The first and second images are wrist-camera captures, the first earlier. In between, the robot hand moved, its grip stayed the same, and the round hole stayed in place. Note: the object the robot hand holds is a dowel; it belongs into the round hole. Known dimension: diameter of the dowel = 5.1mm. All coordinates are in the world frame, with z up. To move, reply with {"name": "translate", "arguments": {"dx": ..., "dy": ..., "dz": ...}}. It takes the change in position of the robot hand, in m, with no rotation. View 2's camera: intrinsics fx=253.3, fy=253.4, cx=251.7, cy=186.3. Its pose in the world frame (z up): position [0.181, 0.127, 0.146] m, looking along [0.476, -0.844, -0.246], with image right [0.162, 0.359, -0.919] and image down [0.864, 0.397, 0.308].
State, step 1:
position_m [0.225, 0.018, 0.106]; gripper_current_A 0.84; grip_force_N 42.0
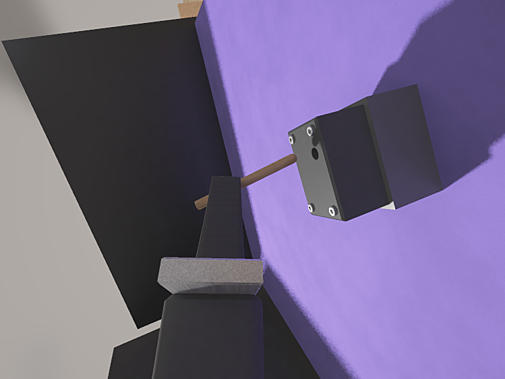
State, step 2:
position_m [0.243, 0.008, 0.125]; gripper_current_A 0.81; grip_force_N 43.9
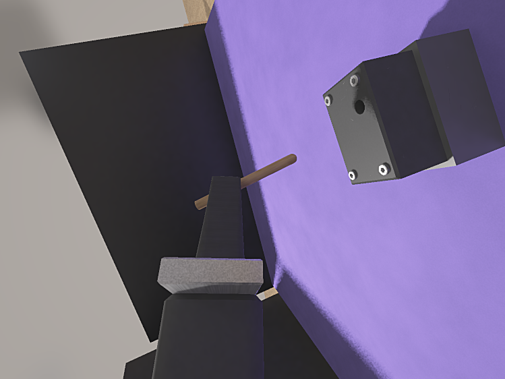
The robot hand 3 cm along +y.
{"name": "translate", "arguments": {"dx": 0.000, "dy": 0.030, "dz": 0.000}}
